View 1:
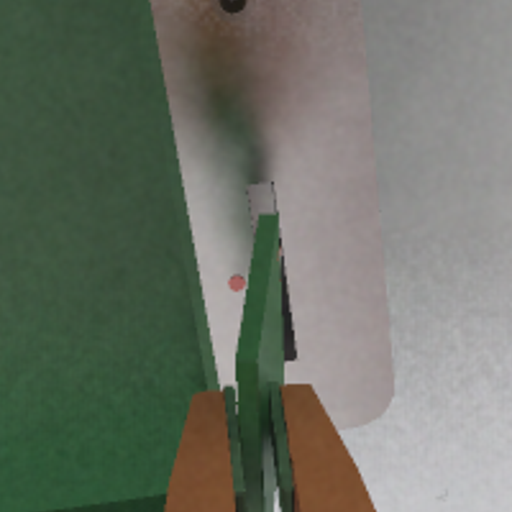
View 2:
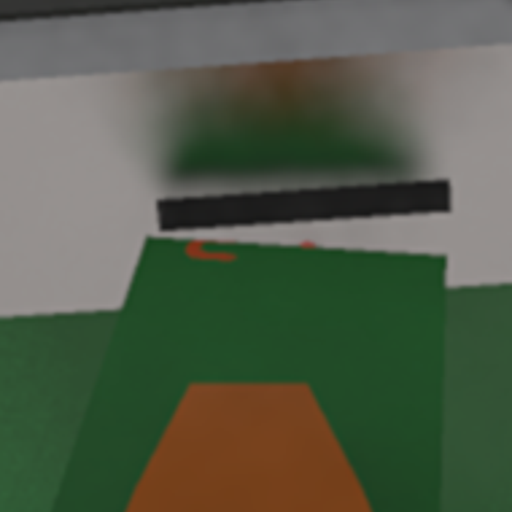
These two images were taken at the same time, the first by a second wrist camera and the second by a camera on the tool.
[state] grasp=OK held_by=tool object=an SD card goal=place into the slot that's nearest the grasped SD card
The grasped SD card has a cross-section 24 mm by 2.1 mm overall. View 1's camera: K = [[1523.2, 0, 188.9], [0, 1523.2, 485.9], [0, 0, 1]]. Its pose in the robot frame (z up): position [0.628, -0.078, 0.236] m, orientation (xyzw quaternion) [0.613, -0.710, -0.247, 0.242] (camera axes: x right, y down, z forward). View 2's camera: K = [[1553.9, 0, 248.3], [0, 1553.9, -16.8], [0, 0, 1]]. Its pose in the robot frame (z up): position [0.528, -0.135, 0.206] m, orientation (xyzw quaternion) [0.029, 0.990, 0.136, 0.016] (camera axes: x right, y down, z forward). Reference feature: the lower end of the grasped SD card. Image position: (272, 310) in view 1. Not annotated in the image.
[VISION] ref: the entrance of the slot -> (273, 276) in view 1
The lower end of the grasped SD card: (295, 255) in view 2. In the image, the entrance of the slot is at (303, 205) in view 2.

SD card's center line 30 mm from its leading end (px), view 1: (253, 457)
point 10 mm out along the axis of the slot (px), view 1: (280, 325)
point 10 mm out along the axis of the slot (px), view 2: (304, 257)
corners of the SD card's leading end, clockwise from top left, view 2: (146, 234), (447, 253), (445, 276), (147, 256)
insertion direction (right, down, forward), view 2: [0.02, -0.27, 0.96]
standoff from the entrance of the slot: 8.1 mm
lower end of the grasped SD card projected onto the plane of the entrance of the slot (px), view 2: (294, 213)
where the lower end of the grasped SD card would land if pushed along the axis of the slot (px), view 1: (267, 271)
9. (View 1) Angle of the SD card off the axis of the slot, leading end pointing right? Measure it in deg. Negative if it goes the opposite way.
+8
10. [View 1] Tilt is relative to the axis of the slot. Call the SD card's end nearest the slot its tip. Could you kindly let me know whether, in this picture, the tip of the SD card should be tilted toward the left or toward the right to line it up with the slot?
The tip should be tilted toward the left.
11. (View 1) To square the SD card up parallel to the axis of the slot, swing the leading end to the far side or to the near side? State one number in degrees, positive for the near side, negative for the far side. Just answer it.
+7
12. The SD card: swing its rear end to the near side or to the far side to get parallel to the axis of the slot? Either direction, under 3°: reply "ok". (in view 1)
far side
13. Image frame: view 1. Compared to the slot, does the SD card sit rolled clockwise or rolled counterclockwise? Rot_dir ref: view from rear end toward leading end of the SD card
clockwise
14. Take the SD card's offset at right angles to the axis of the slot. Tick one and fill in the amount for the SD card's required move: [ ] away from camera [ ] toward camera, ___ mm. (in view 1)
Away from camera, 0.8 mm
